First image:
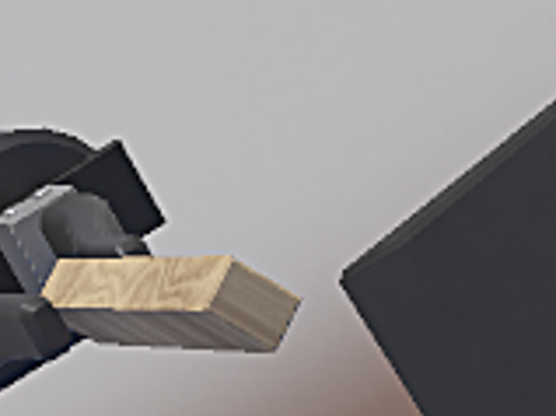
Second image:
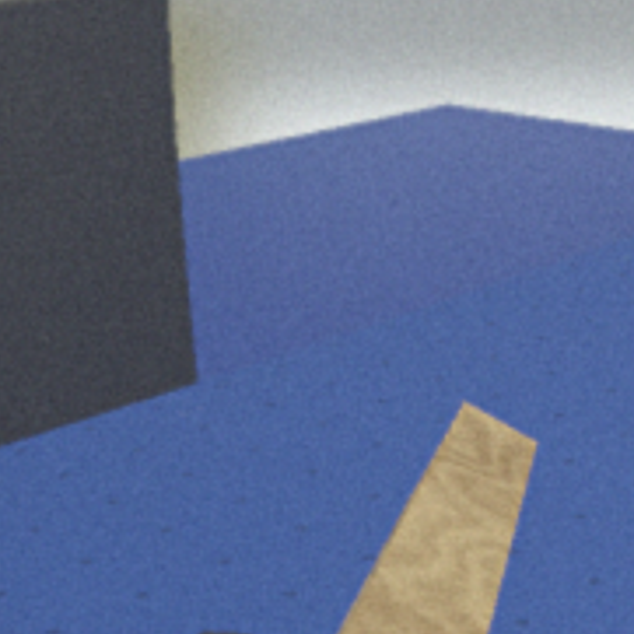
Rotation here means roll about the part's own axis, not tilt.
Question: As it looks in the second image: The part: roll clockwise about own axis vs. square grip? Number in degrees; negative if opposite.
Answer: 30

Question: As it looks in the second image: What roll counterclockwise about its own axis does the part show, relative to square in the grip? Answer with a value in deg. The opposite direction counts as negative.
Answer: -30

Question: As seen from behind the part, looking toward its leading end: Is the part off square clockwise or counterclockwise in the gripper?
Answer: clockwise

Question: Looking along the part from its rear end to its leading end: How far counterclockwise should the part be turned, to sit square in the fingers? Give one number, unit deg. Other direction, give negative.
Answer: 30
